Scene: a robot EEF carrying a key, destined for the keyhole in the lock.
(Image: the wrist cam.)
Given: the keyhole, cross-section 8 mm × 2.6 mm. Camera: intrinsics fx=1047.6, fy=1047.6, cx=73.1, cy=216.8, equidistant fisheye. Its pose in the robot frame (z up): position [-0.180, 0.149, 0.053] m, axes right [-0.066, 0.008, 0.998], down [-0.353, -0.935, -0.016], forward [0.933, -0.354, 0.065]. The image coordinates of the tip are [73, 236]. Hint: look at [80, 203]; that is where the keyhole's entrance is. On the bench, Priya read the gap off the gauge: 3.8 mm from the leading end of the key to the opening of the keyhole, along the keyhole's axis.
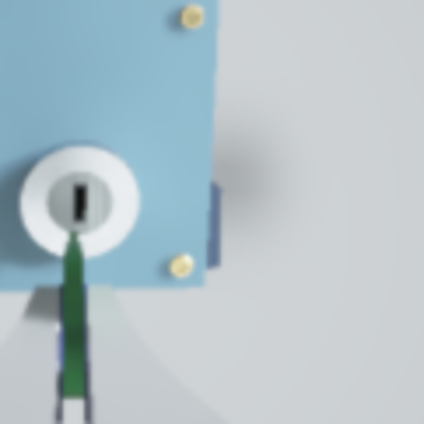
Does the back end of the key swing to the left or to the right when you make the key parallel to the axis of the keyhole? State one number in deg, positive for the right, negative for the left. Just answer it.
3.0
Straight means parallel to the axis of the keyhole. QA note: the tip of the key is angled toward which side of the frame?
Right
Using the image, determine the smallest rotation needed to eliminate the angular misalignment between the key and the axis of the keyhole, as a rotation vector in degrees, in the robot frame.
[0, 4, 4]
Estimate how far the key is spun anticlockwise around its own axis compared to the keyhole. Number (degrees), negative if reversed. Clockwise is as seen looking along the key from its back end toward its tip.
0.3
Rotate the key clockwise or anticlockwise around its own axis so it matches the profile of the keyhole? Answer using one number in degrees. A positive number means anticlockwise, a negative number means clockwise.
-0.3
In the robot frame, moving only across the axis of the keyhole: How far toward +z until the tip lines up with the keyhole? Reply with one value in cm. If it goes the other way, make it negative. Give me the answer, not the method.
0.15
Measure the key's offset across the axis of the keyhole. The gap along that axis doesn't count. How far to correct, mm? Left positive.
-2.5 mm
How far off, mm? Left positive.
2.5 mm
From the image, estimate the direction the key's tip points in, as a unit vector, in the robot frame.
[1.00, -0.07, 0.07]
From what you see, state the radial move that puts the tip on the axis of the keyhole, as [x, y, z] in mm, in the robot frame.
[0.0, 5.4, 1.5]
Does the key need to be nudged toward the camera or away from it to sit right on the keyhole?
Toward it
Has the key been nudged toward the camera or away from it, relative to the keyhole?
Away from it
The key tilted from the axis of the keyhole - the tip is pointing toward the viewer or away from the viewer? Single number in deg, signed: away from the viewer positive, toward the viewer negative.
4.6
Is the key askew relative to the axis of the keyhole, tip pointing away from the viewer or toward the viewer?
Away
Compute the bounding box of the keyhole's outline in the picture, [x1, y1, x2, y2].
[73, 183, 87, 222]
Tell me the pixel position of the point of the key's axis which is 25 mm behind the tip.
[73, 280]
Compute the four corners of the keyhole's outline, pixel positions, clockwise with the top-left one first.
[73, 184], [87, 183], [86, 222], [73, 222]
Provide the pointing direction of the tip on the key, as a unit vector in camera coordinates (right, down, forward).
[0.00, -0.29, 0.96]
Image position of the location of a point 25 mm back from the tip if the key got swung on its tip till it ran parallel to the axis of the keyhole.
[83, 289]
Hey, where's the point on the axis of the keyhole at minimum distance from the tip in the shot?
[81, 209]
